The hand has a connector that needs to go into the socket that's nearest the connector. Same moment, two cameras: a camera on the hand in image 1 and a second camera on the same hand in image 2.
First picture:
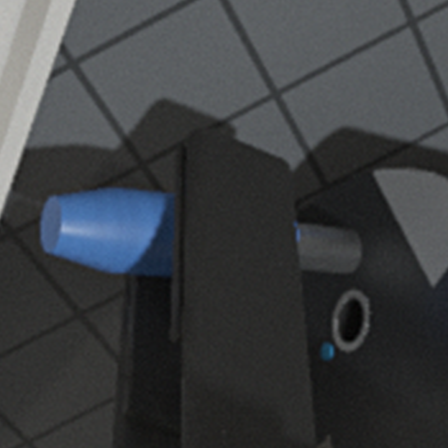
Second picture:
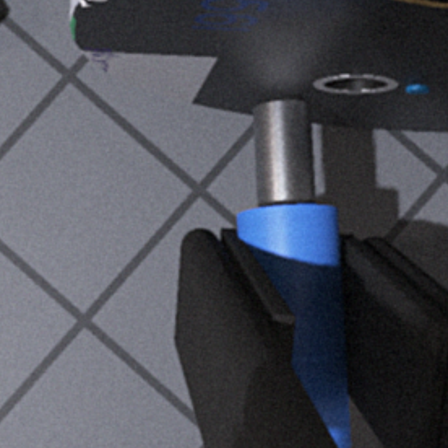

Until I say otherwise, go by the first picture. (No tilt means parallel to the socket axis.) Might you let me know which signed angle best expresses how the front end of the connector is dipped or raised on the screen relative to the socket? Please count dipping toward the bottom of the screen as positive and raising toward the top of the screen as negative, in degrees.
-5°
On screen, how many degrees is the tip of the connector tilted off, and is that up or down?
5°, up
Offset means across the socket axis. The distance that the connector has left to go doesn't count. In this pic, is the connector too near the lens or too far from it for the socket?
Too far
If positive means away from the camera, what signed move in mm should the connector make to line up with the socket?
-1 mm
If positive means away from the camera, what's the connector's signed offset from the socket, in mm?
+1 mm
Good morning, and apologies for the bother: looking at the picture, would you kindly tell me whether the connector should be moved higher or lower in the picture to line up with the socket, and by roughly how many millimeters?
Lower, by 8 mm
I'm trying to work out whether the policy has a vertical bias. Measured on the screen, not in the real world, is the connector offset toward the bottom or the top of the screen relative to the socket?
Top
